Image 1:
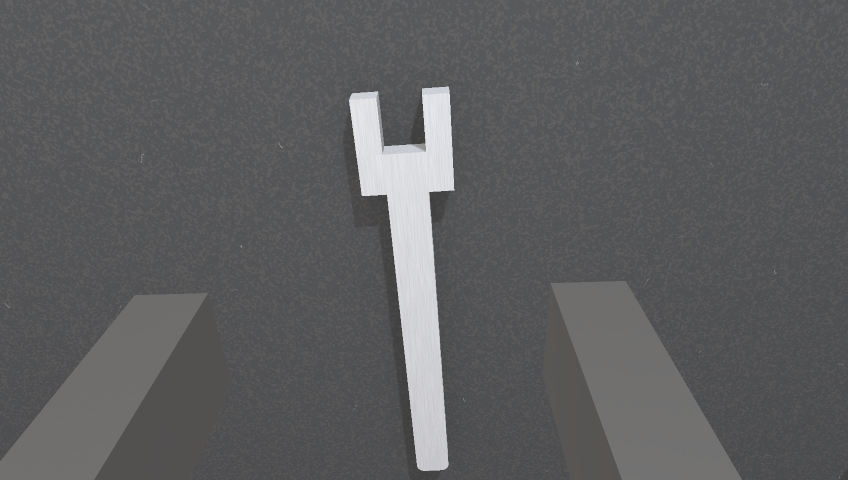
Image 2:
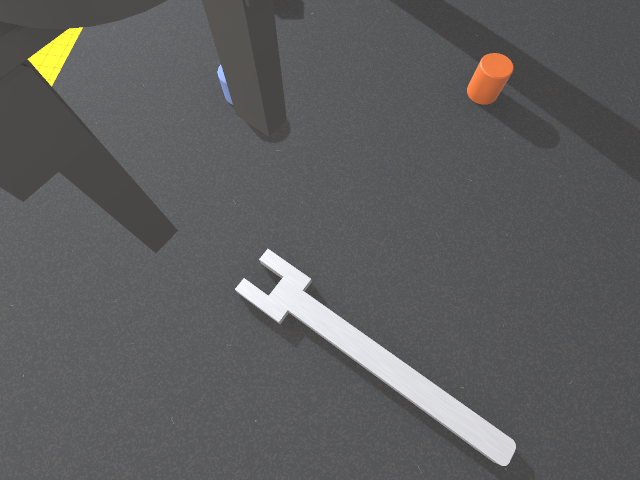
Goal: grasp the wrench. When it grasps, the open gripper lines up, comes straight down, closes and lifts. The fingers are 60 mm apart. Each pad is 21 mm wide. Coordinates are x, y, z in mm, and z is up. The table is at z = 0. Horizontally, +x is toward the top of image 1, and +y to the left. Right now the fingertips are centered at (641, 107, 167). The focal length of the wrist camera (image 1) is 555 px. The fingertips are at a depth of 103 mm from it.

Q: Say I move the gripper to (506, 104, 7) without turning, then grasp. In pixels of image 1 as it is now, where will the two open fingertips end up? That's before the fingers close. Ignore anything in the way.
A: (362, 347) and (470, 344)

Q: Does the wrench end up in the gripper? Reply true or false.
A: true
